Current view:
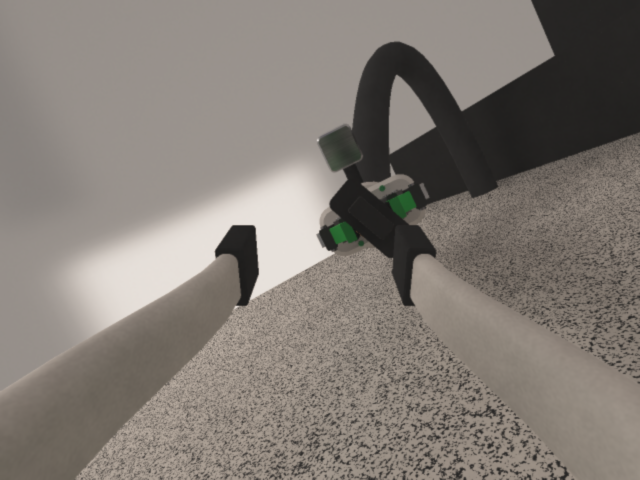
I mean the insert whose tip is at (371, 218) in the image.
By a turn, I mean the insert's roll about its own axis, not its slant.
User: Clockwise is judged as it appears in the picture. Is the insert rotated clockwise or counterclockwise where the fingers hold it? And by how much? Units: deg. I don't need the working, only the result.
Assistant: Counterclockwise, 24°
